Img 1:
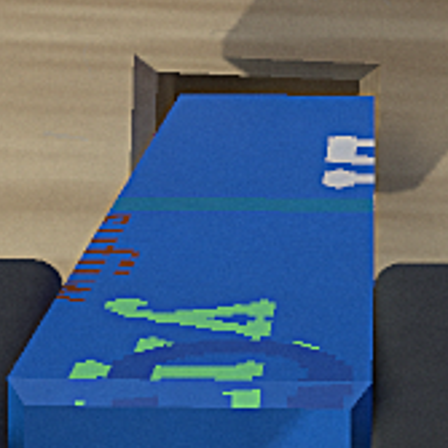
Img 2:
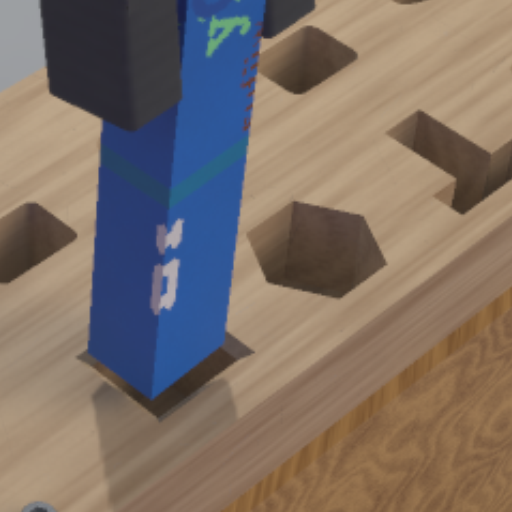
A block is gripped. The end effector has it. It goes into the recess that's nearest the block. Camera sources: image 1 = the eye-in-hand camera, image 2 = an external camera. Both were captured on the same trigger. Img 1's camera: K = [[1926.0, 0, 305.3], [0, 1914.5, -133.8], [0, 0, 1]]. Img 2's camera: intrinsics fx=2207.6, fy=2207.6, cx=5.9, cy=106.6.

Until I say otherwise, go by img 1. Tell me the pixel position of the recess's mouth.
(253, 161)
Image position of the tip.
(277, 169)
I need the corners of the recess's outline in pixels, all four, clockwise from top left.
(154, 75), (359, 84), (352, 247), (149, 237)
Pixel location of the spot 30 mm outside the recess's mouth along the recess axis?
(223, 262)
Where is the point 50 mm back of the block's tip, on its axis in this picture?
(228, 364)
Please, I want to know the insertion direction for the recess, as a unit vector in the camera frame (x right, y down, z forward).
[0.04, -0.06, 1.00]
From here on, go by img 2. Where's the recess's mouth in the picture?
(165, 355)
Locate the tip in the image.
(155, 352)
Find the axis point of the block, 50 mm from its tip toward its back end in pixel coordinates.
(180, 83)
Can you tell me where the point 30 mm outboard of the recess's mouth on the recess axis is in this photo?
(177, 200)
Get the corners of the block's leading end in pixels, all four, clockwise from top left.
(96, 357), (160, 308), (214, 347), (150, 397)
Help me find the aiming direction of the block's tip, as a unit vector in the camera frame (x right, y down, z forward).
[-0.02, 0.75, 0.66]
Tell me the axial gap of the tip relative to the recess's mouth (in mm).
1.9 mm
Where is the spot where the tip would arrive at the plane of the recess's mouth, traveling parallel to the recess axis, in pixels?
(154, 361)
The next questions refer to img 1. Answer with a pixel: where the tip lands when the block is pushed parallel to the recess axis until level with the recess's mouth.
(278, 163)
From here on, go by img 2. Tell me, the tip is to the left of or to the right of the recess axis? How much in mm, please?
left, 1.4 mm
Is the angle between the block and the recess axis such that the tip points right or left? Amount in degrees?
left, 1°
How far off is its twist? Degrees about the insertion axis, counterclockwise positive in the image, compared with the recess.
+2
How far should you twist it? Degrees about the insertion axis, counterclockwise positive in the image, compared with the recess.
-2
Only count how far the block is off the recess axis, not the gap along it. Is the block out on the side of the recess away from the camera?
No
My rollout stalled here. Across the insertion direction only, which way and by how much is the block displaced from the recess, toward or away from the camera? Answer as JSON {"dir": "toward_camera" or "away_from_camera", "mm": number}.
{"dir": "toward_camera", "mm": 1.4}
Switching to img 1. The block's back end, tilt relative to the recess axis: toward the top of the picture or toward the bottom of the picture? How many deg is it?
up, 1°
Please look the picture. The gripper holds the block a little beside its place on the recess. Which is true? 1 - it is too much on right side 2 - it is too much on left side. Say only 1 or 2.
1
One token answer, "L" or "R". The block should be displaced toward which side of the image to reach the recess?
L
